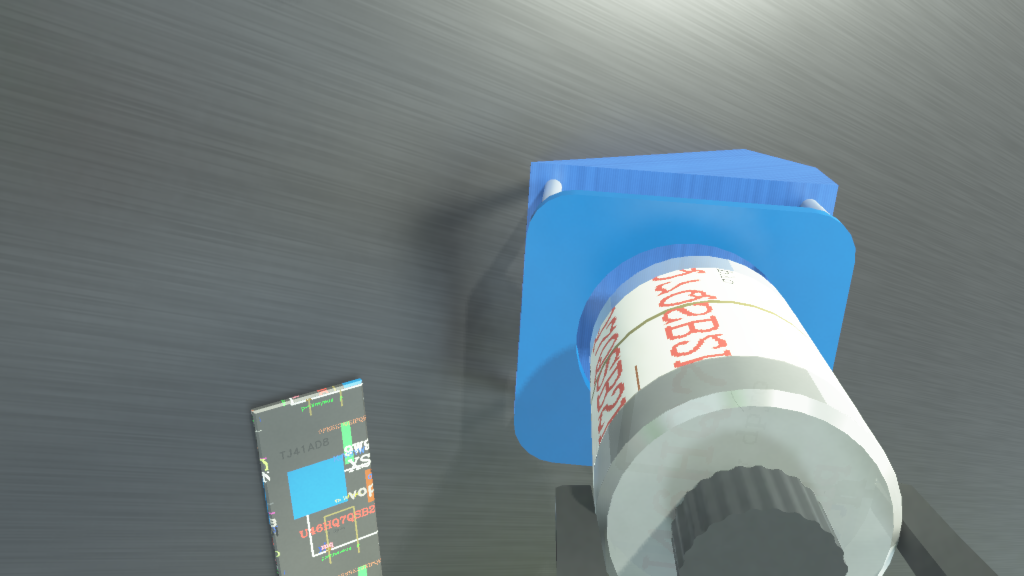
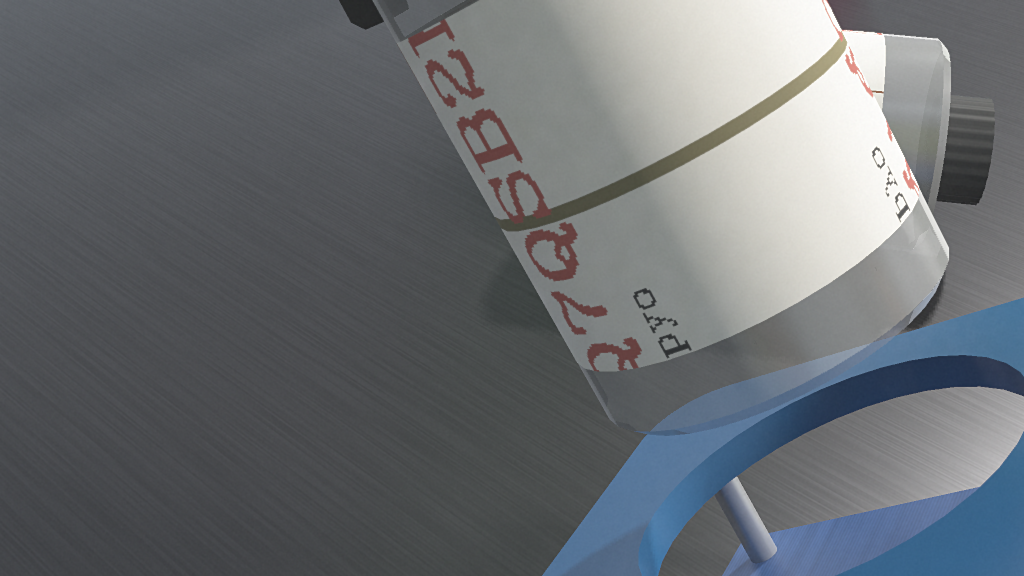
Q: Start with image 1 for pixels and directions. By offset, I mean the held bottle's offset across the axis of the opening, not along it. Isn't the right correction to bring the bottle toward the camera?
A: No

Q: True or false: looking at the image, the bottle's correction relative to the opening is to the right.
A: False

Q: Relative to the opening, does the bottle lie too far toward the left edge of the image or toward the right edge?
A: It lies too far toward the right edge.
